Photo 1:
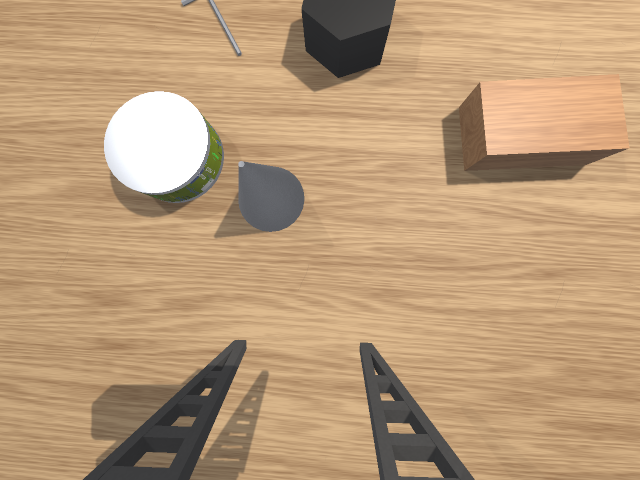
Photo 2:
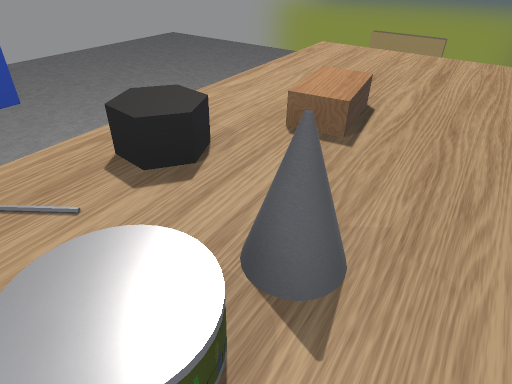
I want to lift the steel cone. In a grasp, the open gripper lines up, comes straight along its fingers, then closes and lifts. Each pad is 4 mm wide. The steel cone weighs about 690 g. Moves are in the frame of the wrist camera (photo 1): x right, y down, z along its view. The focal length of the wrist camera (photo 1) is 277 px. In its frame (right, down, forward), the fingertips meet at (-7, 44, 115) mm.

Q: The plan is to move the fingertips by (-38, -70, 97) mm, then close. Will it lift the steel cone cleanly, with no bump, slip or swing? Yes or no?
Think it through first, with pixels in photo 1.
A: Open fingertips: (230, 205) and (291, 205)
Their height above the table: 39 mm
Way in: clear.
The fingers overlap it by 7 mm from their tips.
They meet a corner or a slope.
That's too steep for friction to hold.
Answer: No

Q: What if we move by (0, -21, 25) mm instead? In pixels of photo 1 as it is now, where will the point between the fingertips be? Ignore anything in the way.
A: (305, 285)

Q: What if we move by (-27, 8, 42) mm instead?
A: (260, 330)

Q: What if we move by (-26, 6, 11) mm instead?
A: (246, 349)

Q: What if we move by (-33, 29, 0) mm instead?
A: (222, 415)

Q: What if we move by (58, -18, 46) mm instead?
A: (407, 284)

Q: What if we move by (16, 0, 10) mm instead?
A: (339, 337)

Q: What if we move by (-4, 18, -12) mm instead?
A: (290, 407)

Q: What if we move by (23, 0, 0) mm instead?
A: (358, 345)
